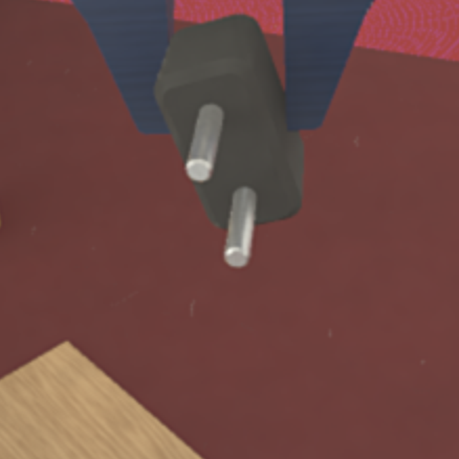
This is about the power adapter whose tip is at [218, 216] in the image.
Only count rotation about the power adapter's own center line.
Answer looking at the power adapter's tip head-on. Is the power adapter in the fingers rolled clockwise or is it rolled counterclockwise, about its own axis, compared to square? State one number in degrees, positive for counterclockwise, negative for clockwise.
14
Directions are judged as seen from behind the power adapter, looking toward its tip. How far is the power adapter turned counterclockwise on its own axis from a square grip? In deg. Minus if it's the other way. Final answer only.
-14
